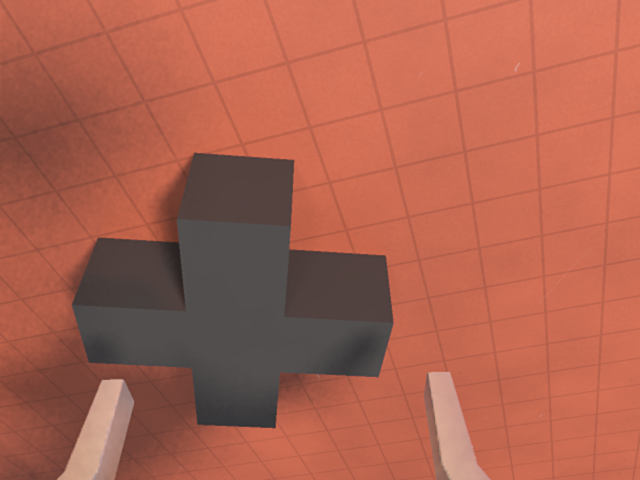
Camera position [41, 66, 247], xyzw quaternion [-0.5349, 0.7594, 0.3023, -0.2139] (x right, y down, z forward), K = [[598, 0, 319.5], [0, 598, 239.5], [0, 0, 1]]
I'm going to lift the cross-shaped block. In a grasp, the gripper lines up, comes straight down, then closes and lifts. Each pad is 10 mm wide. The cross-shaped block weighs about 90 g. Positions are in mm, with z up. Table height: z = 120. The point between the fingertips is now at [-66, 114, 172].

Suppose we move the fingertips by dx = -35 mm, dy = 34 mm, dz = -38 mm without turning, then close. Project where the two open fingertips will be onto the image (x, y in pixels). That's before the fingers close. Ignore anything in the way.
[122, 365] and [329, 360]

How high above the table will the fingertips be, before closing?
14 mm

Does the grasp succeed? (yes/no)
yes

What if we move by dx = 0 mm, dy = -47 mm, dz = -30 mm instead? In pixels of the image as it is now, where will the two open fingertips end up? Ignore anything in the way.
[324, 248] and [599, 240]
